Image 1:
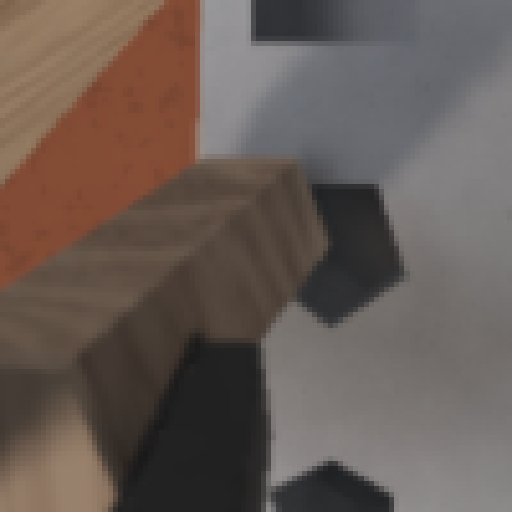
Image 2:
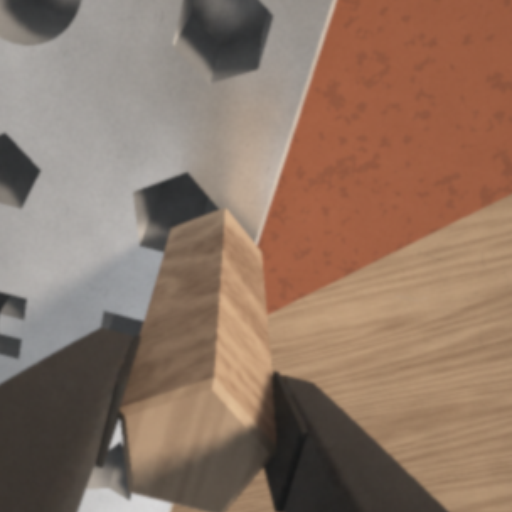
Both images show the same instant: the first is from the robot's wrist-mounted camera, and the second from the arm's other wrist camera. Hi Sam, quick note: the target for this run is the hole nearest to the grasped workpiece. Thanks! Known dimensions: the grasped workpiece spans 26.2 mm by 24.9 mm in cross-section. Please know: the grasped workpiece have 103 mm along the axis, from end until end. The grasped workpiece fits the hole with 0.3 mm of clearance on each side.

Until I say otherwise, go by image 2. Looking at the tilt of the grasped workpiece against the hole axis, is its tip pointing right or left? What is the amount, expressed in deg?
left, 0.6°
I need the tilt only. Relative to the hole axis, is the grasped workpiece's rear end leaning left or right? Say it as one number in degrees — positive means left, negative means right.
-0.6
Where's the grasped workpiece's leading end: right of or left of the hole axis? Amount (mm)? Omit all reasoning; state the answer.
right, 12.4 mm
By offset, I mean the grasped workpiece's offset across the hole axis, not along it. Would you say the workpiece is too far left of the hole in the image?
No
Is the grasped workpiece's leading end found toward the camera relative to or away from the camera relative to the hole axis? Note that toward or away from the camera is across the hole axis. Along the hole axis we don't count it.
away
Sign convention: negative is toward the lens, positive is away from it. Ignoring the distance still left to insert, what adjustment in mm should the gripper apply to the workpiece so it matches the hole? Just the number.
-6.1
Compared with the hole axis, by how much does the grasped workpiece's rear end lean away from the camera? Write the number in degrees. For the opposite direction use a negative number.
-8.3
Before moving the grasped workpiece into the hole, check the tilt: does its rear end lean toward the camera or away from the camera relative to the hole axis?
toward
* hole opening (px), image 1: (331, 249)
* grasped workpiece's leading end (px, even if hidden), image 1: (256, 217)
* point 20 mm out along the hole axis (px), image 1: (309, 264)
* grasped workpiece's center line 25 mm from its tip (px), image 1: (218, 254)
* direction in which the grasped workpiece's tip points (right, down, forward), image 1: [0.07, -0.07, 0.99]
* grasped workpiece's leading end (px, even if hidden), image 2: (212, 252)
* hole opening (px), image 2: (175, 218)
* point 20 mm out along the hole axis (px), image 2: (167, 248)
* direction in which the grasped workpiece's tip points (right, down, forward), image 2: [0.08, -0.43, 0.90]
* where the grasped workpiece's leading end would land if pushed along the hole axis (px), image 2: (213, 246)
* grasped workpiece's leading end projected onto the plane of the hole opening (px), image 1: (261, 215)
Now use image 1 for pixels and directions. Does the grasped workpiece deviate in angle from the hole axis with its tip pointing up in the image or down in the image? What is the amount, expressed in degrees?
up, 8.3°
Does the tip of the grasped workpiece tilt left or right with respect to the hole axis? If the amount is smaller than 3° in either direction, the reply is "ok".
ok
